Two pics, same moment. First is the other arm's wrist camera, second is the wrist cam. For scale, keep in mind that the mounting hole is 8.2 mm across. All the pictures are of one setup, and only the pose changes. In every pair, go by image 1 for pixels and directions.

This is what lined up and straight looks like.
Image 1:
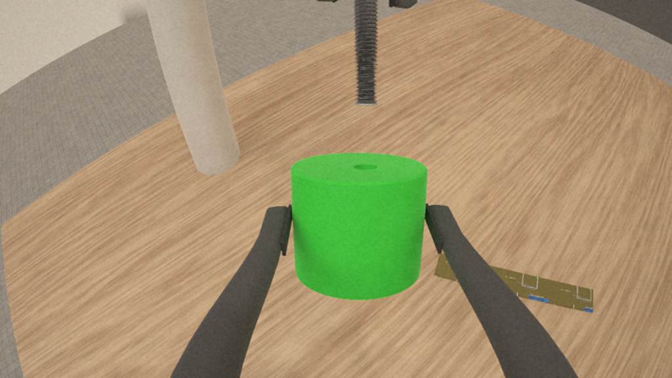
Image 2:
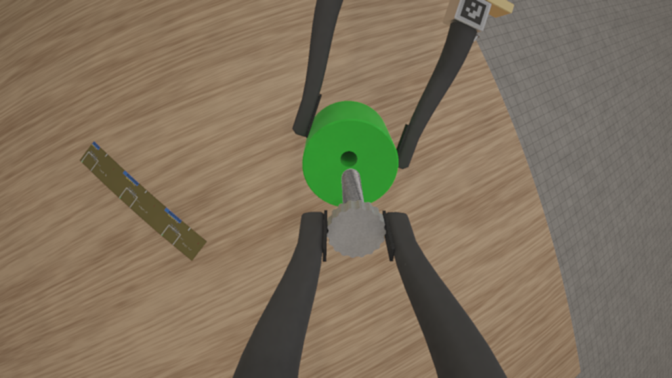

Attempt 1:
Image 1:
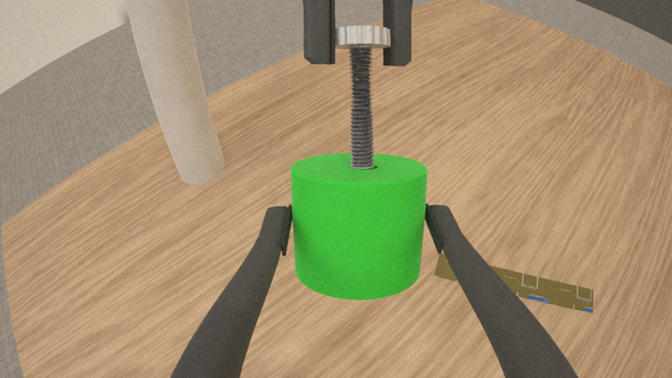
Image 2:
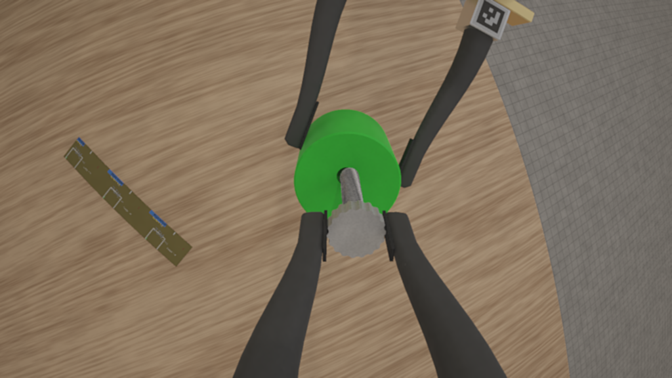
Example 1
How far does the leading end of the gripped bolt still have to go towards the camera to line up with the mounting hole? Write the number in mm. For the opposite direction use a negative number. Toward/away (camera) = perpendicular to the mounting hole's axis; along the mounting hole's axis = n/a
-1
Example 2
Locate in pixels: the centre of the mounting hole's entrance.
[365, 166]
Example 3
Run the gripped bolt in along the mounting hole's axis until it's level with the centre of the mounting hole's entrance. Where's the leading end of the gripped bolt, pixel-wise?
[362, 167]

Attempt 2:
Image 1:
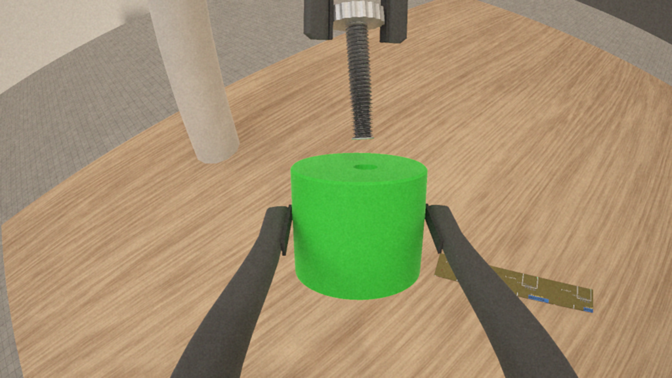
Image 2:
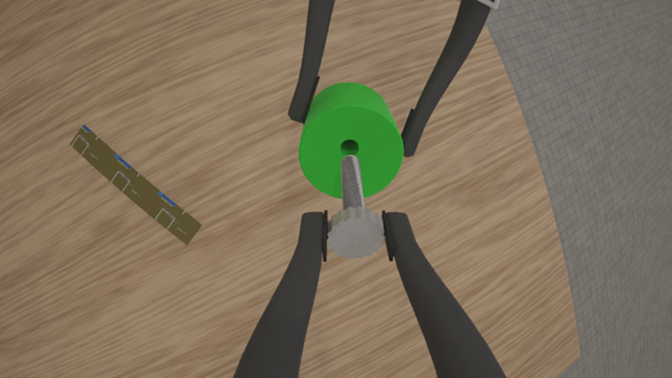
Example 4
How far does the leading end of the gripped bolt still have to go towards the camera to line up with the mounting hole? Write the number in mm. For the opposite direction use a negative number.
2
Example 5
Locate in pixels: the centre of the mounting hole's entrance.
[365, 166]
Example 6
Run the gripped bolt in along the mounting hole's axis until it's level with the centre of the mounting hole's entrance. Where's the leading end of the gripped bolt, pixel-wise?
[362, 165]

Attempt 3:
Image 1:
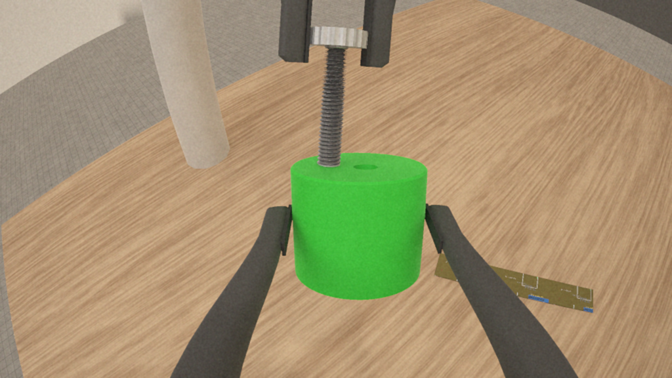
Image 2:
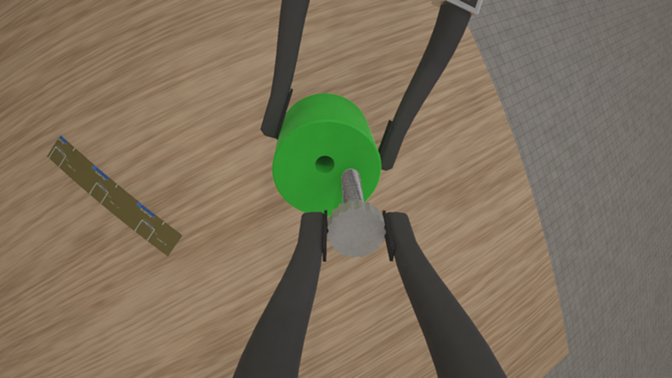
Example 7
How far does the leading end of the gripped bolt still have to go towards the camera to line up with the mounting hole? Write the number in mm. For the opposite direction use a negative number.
2
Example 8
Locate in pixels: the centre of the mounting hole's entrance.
[365, 166]
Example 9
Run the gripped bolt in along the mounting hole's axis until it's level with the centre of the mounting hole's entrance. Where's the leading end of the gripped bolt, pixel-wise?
[328, 165]
